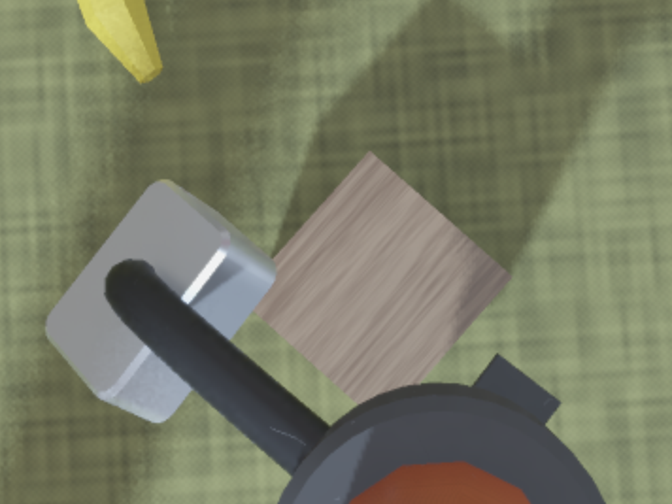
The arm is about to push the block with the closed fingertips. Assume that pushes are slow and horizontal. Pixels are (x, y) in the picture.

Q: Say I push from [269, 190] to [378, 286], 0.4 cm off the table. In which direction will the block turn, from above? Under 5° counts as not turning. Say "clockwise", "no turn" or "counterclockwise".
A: no turn
